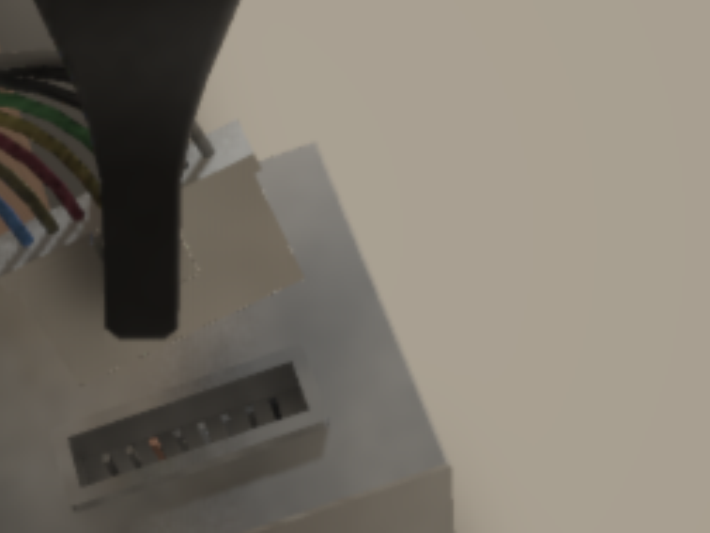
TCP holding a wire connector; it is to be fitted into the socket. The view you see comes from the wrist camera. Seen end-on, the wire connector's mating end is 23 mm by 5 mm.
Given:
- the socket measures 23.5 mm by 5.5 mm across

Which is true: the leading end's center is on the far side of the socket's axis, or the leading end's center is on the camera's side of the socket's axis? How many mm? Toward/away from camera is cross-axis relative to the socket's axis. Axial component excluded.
far side, 4.6 mm

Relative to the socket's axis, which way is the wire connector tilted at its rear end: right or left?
left

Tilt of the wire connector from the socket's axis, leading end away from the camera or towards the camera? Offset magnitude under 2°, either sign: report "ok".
towards

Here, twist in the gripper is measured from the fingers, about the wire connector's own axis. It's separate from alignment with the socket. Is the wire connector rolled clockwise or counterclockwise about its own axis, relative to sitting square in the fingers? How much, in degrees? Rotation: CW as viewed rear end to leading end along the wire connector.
counterclockwise, 13°

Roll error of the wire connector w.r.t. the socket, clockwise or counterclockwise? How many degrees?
counterclockwise, 3°

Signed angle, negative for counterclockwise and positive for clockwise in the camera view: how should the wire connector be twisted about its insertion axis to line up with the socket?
3°
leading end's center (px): (186, 317)
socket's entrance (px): (186, 424)
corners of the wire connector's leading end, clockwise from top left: (71, 353), (290, 248), (306, 280), (80, 388)
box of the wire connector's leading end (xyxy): [71, 248, 306, 388]
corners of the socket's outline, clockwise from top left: (67, 437), (291, 361), (309, 410), (80, 487)
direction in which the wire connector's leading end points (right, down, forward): [0.39, 0.69, 0.61]
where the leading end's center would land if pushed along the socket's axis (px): (206, 369)
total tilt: 22°
